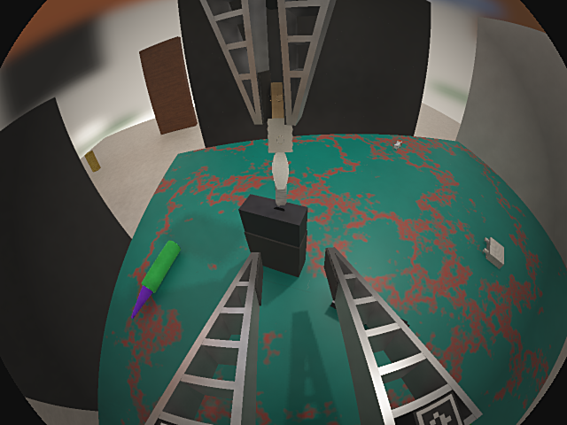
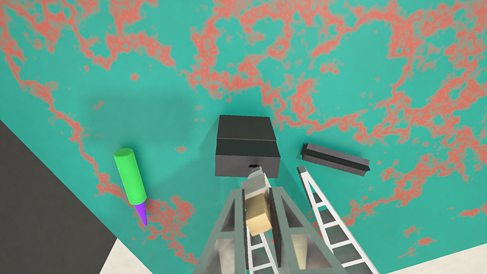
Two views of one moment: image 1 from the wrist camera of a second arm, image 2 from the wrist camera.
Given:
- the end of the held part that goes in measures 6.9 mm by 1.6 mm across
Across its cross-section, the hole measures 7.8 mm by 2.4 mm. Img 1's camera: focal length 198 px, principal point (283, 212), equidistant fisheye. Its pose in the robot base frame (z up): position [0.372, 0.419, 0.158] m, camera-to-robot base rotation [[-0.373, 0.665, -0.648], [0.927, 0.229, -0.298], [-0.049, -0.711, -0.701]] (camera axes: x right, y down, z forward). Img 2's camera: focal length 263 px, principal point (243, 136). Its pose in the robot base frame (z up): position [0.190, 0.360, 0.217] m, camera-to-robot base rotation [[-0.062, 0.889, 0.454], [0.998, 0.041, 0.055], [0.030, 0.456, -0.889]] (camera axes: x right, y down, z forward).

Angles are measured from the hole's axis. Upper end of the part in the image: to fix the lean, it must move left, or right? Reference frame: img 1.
left
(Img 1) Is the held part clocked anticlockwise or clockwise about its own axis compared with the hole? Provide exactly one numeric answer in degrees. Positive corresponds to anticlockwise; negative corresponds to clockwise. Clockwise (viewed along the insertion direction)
28
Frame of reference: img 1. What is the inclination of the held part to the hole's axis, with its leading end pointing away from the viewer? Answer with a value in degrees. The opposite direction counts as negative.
-17
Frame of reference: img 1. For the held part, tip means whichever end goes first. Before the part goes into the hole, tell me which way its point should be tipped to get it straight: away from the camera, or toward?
Away
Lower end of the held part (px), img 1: (281, 205)
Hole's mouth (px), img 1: (279, 208)
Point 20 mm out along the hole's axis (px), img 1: (277, 184)
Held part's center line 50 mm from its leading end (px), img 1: (279, 125)
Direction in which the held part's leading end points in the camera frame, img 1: [0.02, 0.89, 0.46]
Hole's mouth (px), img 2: (254, 166)
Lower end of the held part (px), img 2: (256, 168)
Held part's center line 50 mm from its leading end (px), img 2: (257, 198)
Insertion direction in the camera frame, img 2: [-0.03, -0.46, 0.89]
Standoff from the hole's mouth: 3.1 mm
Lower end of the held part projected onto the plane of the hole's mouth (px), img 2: (256, 165)
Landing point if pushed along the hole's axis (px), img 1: (281, 208)
